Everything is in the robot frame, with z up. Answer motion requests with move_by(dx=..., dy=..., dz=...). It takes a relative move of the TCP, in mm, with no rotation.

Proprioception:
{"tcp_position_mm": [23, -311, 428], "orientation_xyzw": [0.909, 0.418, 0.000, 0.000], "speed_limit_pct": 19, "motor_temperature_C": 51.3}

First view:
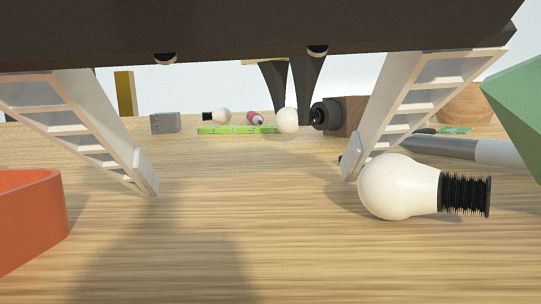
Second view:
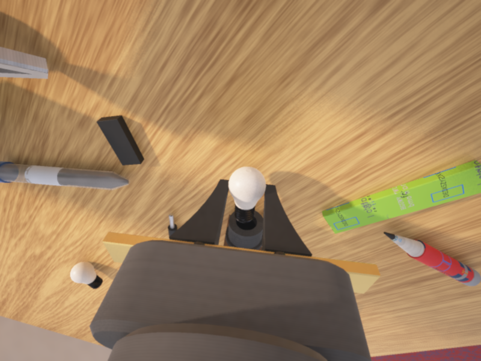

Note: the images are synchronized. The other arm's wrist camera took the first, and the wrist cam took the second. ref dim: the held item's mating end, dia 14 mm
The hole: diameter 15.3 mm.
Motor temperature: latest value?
51.3 C

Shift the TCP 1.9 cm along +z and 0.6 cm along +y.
move_by(dx=0, dy=6, dz=19)
